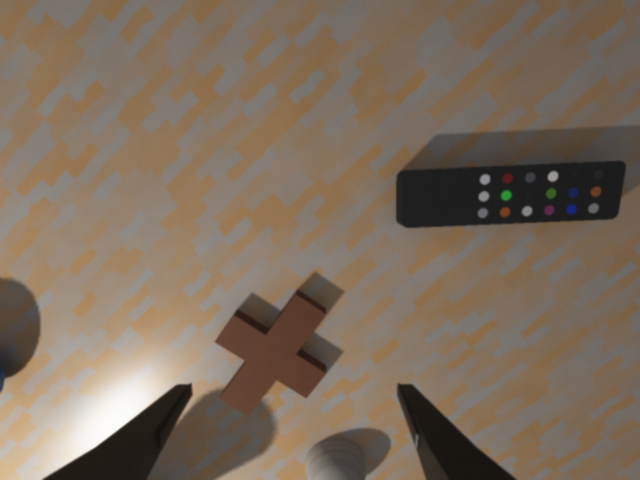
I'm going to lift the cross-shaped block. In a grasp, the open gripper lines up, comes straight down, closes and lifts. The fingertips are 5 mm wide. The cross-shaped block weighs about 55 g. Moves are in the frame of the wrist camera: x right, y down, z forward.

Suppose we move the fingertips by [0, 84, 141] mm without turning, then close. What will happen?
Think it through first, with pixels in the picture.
Open fingertips: [261, 405] and [355, 405]
Their height above the table: 8 mm
Way in: a finger hits the cross-shaped block at [256, 406].
Answer: A finger hits the cross-shaped block on the way in.

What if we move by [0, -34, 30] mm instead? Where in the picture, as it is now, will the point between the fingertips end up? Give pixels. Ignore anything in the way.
[299, 291]

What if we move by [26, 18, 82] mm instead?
[344, 355]
